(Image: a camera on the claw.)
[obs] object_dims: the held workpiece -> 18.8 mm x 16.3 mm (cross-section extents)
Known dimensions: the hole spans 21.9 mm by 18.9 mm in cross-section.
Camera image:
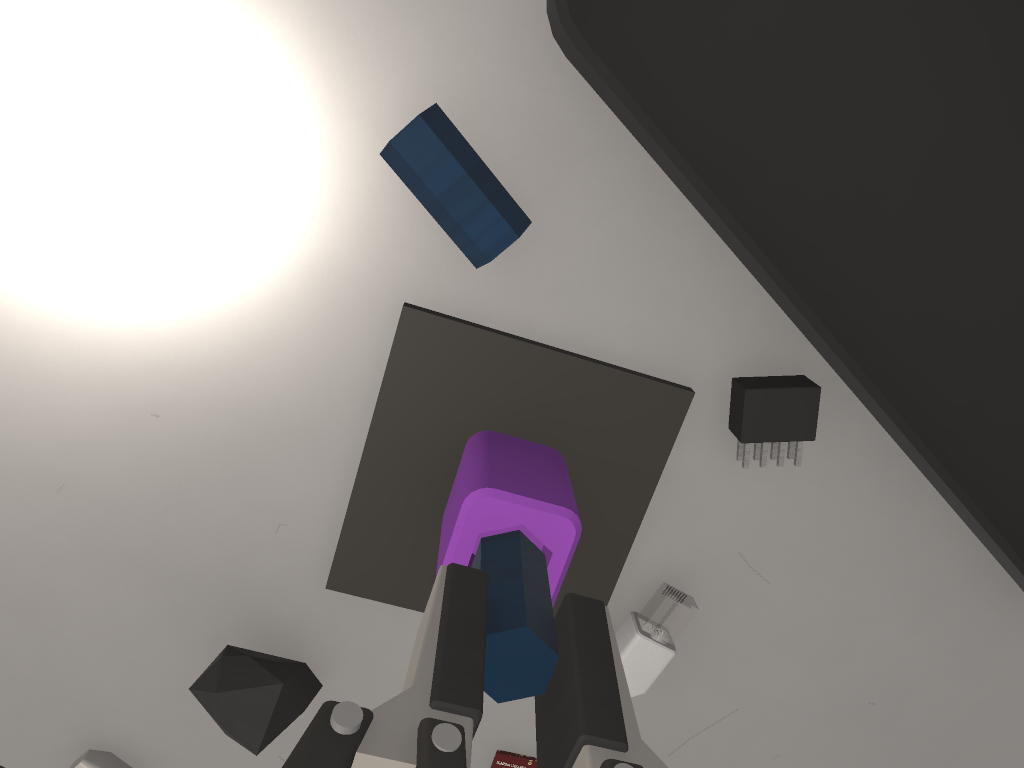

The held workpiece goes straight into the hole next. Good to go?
Yes. It's lined up and straight, so slide it straight in.
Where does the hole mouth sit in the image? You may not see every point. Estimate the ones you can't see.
[509, 562]
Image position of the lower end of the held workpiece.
[507, 562]
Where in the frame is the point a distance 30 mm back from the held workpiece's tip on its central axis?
[511, 641]
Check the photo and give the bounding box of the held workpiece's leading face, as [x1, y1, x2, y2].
[471, 530, 543, 593]
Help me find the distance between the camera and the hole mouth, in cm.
18.2 cm
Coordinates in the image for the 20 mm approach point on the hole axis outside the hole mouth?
[512, 612]
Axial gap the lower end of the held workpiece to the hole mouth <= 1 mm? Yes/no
Yes
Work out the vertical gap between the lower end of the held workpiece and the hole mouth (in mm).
0 mm
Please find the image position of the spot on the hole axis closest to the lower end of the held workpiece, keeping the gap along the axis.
[509, 562]
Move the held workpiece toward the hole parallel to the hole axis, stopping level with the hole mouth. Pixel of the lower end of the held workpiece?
[507, 562]
